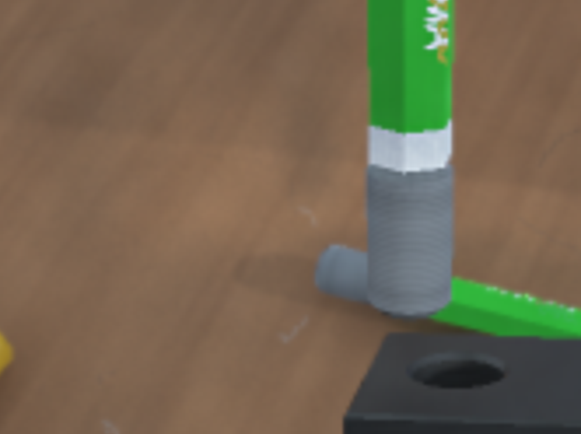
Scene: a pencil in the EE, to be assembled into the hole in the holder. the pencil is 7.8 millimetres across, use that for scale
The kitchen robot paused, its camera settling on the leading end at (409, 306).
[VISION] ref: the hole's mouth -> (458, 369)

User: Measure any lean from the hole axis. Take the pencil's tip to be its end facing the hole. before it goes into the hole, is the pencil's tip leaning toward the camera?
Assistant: no
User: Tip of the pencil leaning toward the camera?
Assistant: No
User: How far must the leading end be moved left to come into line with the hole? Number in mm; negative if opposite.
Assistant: -4.5
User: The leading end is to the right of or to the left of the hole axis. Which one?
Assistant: left
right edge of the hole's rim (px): (503, 368)
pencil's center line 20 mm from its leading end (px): (410, 98)
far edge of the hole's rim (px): (457, 354)
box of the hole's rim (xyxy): [412, 354, 503, 386]
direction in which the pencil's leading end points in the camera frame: [-0.03, 0.93, 0.36]
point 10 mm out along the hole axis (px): (457, 267)
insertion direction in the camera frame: [0.00, 0.97, 0.26]
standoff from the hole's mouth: 6.3 mm
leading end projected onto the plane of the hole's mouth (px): (410, 370)
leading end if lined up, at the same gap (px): (457, 305)
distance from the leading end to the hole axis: 4.5 mm
